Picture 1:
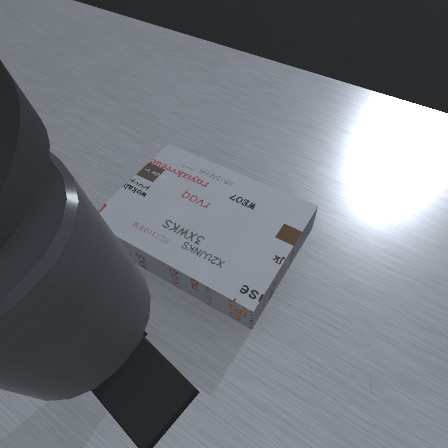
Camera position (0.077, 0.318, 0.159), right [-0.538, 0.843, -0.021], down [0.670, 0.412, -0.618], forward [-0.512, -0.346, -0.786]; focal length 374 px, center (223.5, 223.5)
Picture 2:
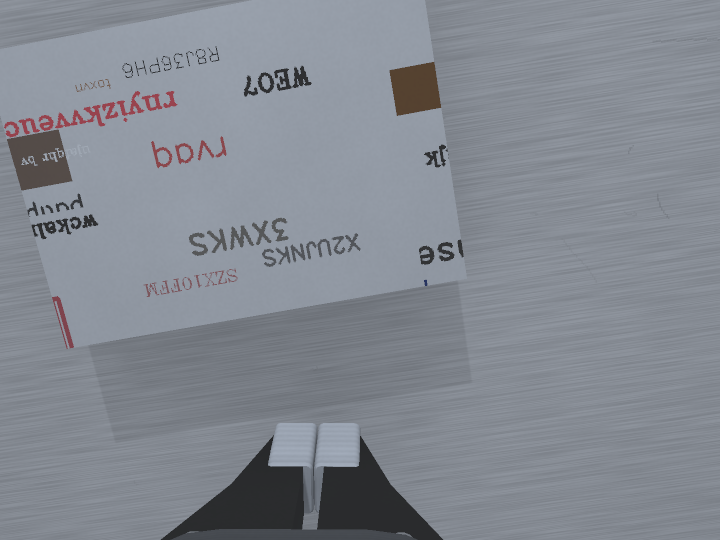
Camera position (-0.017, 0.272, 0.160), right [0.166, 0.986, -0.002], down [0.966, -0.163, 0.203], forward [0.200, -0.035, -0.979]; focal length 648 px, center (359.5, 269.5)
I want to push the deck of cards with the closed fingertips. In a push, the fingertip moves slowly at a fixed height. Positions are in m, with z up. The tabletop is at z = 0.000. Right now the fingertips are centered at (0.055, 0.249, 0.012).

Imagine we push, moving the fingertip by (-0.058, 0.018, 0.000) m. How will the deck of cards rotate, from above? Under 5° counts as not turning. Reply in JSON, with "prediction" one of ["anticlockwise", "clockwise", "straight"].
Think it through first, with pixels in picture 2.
The push goes from (318, 445) to (349, 203).
In picture 2, it goes mostly up.
The center of mass is at (240, 167).
The push's line passes right of the center of mass.
Pushing up, right of the center of mass, turns it counterclockwise.
Answer: {"prediction": "anticlockwise"}

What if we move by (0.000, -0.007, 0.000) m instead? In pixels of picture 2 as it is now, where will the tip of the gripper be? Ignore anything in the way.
(289, 450)
